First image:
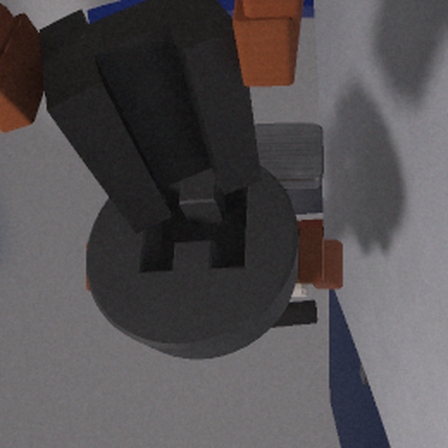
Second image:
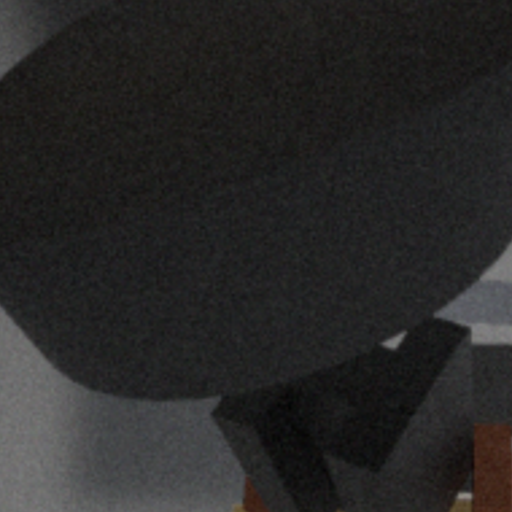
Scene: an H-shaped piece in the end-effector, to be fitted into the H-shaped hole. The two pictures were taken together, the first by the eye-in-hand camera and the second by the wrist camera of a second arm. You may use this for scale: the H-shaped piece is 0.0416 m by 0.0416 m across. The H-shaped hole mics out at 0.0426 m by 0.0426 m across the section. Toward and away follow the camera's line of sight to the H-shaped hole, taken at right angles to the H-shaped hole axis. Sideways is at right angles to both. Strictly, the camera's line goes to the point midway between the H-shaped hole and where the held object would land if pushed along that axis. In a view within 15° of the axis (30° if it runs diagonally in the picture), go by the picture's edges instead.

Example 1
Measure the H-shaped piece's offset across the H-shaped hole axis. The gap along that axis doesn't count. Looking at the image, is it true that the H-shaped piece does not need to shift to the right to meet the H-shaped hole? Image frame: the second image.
Yes
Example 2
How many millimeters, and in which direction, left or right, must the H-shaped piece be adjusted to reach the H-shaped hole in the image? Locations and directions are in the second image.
2.6 mm, left
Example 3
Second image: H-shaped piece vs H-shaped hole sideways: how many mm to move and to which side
2.6 mm, left
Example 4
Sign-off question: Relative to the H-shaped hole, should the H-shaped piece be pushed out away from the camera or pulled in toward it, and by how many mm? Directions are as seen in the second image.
Out away from the camera, 3.7 mm
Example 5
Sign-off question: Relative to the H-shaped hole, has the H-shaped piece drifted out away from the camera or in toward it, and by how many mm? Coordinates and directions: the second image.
In toward the camera, 3.7 mm
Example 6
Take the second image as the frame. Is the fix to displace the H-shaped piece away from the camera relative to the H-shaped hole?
Yes
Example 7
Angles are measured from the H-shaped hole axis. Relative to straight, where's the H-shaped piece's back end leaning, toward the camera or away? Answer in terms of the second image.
It's leaning toward the camera.
